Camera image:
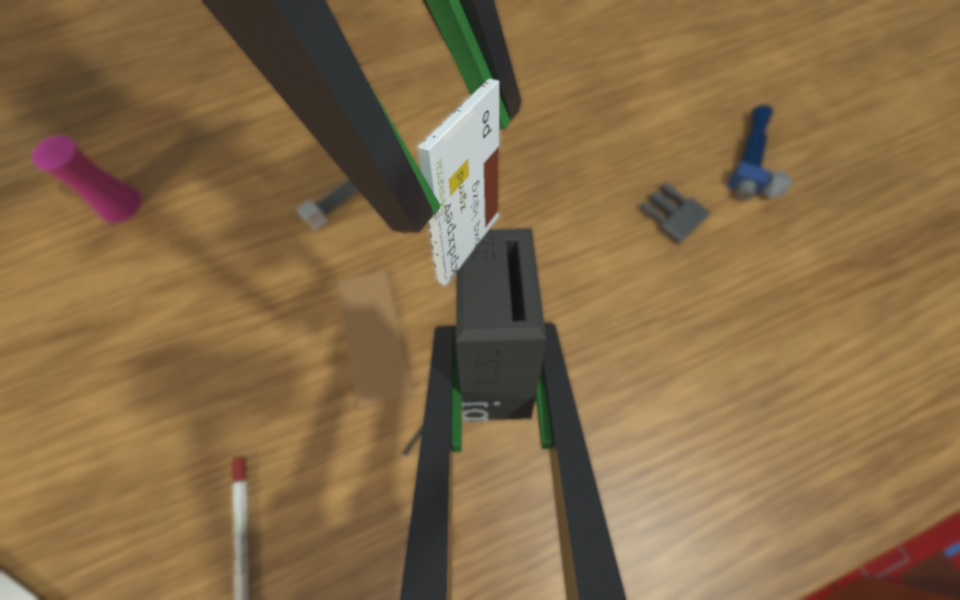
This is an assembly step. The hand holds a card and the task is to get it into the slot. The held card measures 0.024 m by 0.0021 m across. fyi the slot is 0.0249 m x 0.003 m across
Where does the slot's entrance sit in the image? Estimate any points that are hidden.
[515, 276]
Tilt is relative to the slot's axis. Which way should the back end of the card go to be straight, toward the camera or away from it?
Toward the camera, by 2°.
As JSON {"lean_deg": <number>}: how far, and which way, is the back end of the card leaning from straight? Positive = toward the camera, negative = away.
{"lean_deg": -2}
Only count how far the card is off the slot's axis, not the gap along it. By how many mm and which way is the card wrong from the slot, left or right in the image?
10.5 mm left
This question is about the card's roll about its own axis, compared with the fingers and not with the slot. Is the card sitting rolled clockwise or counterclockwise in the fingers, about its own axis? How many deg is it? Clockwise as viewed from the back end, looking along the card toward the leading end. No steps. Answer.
0 deg
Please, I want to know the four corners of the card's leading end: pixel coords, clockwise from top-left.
[490, 214], [498, 216], [445, 286], [437, 282]
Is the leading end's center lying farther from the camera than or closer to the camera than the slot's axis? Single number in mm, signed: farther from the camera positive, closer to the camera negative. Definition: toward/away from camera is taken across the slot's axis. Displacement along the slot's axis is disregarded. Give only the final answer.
-0.3
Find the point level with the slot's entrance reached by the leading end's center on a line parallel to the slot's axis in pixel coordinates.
[470, 277]
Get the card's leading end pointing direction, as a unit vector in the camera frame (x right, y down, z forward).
[0.03, 0.63, 0.78]
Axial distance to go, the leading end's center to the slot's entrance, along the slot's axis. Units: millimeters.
10.1 mm
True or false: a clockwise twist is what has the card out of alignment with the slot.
True
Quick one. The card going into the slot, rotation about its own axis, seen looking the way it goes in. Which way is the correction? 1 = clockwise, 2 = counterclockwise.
2
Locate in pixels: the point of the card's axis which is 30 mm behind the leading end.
[461, 121]
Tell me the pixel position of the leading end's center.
[469, 248]
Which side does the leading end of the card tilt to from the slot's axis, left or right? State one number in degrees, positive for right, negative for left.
1
